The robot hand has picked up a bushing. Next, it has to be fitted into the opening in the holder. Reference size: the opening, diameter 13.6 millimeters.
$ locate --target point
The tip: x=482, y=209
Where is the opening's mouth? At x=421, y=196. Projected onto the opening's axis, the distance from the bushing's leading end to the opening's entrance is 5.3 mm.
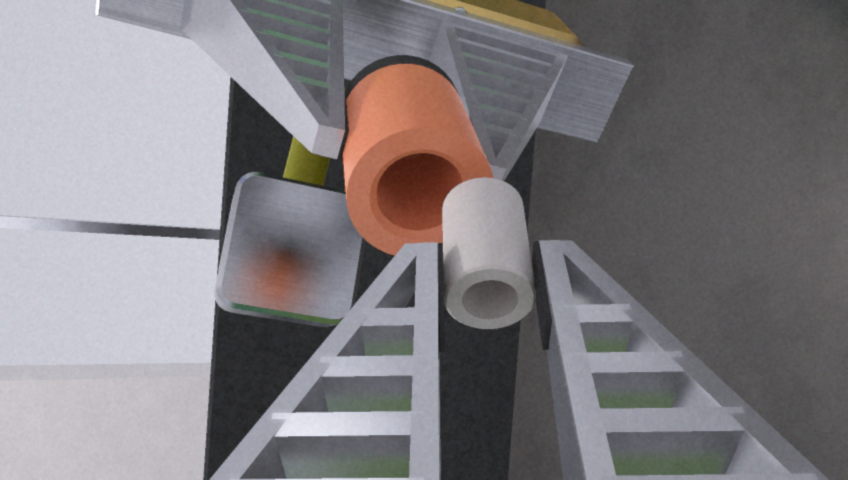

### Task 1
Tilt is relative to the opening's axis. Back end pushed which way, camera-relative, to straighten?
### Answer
Toward the camera.
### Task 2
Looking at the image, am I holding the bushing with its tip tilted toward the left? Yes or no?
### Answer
No
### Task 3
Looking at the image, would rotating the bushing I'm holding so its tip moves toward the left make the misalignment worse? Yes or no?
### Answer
No
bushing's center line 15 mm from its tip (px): x=488, y=282
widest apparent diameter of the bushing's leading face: 81 px
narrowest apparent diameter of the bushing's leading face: 62 px
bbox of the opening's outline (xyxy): [377, 156, 465, 233]
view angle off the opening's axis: 30.3 degrees
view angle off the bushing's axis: 39.5 degrees
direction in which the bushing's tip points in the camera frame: [0.01, -0.66, 0.75]
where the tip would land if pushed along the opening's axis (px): x=476, y=192
